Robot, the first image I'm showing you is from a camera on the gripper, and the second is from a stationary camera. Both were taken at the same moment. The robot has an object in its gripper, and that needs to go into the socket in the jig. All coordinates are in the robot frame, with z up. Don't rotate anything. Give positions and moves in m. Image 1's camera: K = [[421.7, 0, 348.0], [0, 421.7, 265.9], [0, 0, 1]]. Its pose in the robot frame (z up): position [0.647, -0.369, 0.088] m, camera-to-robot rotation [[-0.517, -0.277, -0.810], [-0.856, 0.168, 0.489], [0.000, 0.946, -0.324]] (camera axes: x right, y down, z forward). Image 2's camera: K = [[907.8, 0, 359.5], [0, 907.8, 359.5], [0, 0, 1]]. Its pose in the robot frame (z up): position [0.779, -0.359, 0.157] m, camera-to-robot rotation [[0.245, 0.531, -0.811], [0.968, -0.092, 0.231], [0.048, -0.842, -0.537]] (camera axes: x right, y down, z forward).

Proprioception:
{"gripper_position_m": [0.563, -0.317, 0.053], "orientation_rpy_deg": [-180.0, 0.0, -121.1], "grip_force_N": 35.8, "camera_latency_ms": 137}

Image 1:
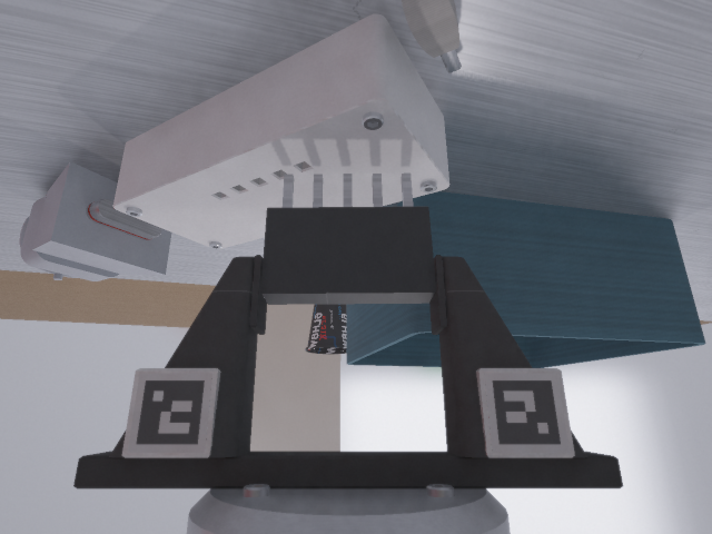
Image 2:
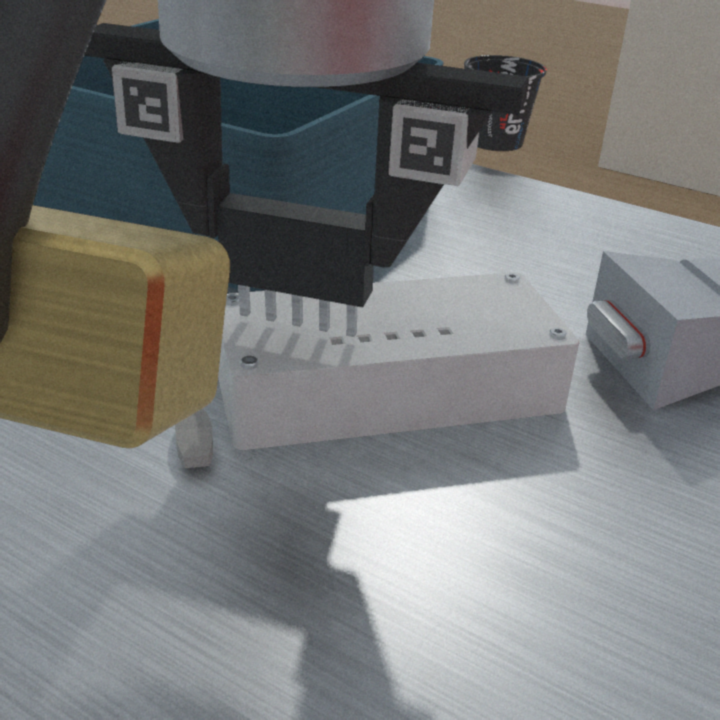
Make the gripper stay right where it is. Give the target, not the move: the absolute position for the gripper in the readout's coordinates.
[0.563, -0.317, 0.053]

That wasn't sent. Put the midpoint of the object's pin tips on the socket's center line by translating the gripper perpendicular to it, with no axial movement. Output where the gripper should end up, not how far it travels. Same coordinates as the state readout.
[0.570, -0.291, 0.053]

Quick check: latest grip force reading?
35.8 N
